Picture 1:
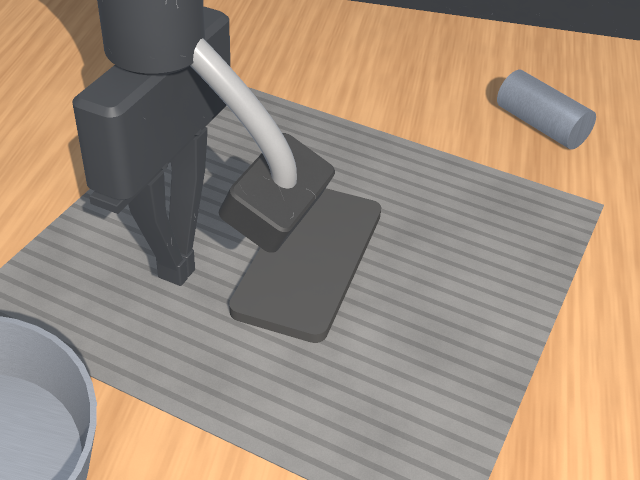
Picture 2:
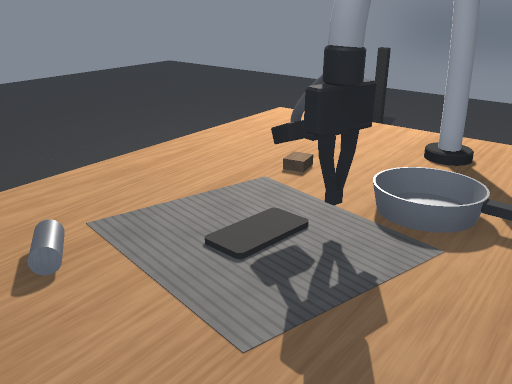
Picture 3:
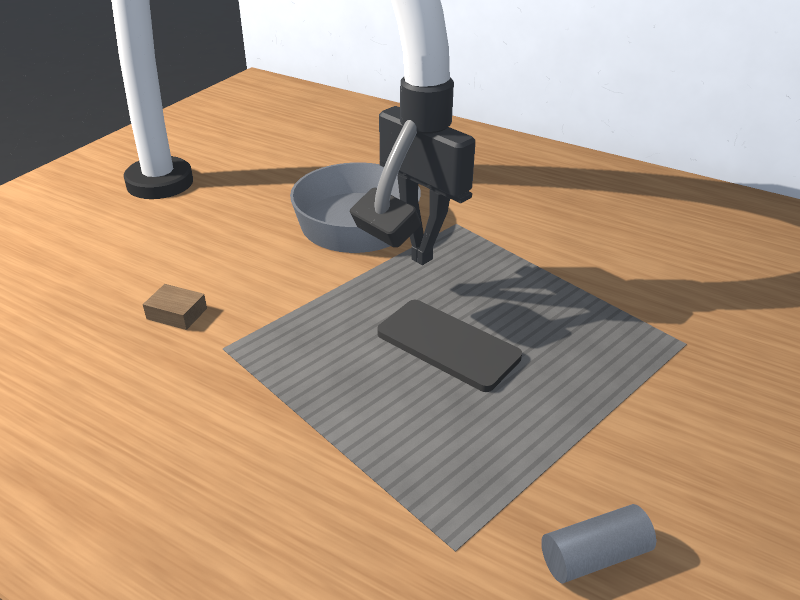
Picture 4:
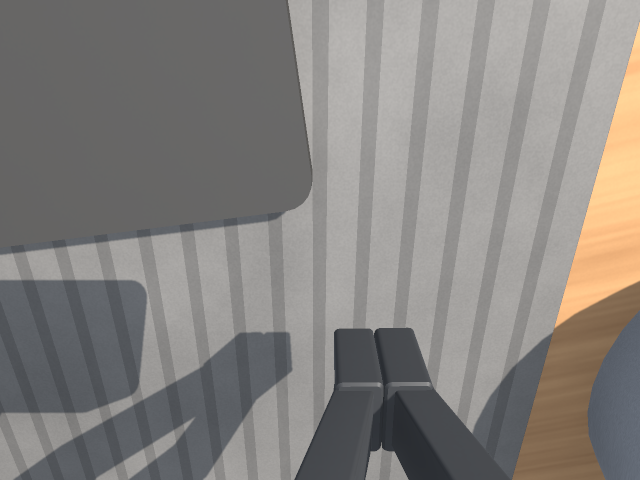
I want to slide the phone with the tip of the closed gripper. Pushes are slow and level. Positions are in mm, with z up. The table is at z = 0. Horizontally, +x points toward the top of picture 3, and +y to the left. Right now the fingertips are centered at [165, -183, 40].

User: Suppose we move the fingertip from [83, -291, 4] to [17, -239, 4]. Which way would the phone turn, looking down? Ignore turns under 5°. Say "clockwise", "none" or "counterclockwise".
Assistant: clockwise
